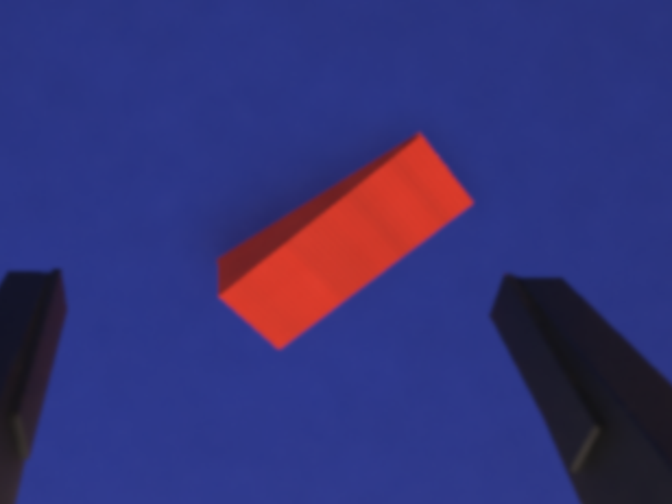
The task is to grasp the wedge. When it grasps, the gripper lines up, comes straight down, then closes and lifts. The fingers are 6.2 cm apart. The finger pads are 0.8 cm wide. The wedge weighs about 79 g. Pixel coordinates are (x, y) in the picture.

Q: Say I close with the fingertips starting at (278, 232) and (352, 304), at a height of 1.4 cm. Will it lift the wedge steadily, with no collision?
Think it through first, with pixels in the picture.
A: Way in: clear.
The fingers overlap it by 0.6 cm from their tips.
Width at the pads: 4.8 cm
Once gripped, the pads press on it head-on.
Weight: about 79 g
Center of mass: (315, 257), 0.3 cm horizontally from the middle of where it's gripped
The pads can hold that.
Answer: Yes.
